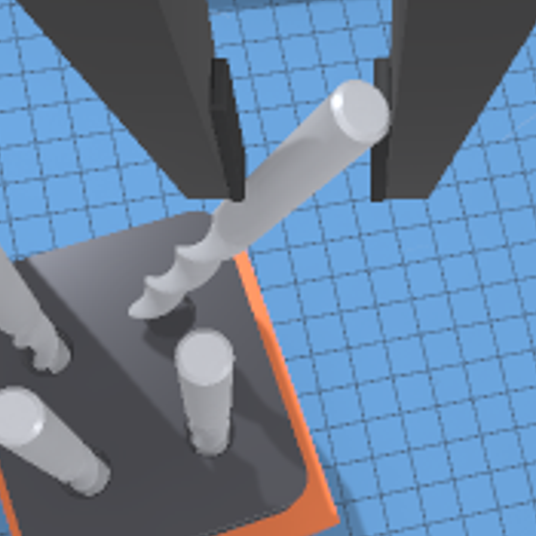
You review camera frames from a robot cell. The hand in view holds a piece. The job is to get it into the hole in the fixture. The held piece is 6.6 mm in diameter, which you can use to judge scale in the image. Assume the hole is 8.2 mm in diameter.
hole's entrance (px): (170, 313)
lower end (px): (145, 306)
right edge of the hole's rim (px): (193, 309)
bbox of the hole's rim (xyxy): [146, 291, 193, 336]
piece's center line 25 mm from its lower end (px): (190, 265)
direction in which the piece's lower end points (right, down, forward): [-0.45, 0.15, 0.88]

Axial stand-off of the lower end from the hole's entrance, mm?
Hard to tell when looking along the axis: roughly 0 to 10 mm. A side view would help.
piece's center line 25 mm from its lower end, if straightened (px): (133, 261)
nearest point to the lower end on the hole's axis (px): (168, 307)
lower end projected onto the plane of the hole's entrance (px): (146, 312)

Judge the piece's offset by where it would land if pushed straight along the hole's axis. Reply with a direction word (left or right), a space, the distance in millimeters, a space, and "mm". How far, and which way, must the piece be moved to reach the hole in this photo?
right 4 mm

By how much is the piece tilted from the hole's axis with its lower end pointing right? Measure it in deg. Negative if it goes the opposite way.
-19

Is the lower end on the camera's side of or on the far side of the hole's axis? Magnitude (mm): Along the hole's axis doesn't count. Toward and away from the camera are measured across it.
1 mm to the far side
